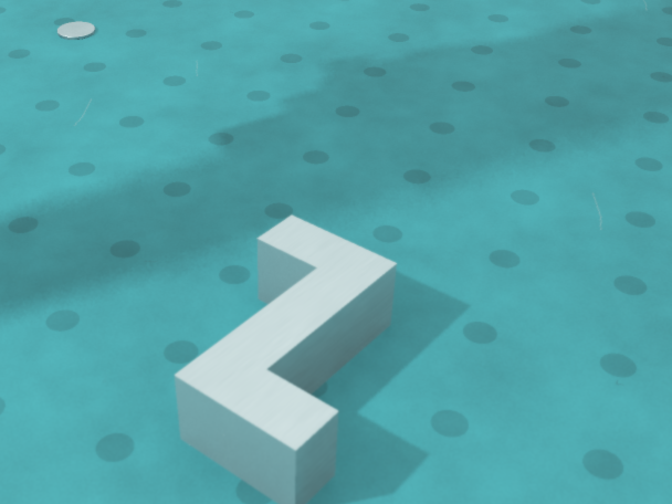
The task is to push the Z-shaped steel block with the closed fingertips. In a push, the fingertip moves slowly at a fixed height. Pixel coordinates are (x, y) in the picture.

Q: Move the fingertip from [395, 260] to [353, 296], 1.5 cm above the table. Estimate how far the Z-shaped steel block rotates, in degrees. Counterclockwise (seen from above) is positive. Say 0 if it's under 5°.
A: 0
